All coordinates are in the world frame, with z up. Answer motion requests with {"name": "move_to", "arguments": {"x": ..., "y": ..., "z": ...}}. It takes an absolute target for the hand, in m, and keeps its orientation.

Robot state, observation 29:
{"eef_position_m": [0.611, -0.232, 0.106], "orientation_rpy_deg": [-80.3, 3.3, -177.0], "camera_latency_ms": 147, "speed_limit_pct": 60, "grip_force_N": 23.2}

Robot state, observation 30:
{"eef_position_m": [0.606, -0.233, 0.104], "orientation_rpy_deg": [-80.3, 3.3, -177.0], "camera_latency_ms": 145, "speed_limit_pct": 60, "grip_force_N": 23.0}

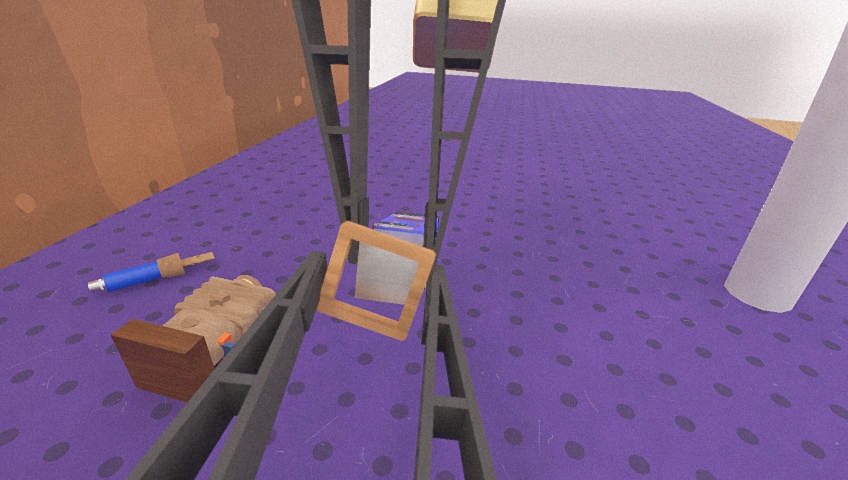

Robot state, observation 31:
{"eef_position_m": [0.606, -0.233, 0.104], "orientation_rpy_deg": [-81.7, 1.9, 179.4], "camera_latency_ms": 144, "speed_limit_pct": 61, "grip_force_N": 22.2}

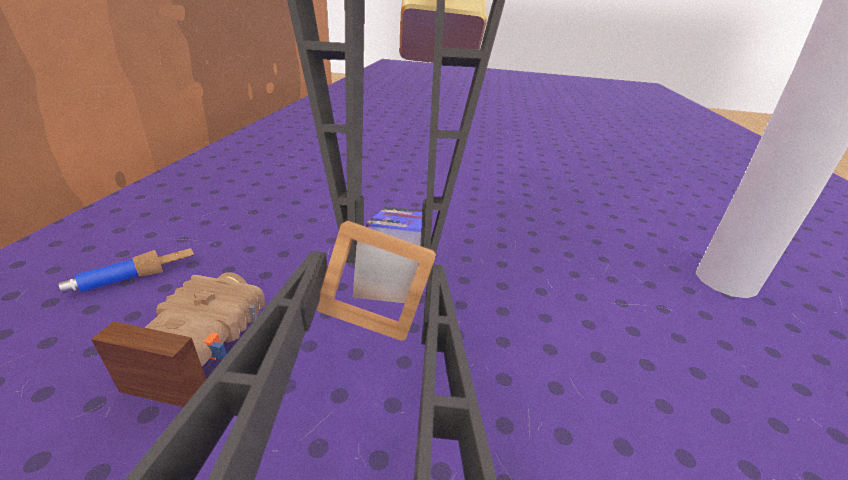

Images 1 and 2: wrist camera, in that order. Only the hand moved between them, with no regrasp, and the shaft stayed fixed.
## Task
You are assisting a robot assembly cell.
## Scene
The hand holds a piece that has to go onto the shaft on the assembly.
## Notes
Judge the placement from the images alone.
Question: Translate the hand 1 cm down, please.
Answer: {"name": "move_to", "arguments": {"x": 0.606, "y": -0.233, "z": 0.094}}
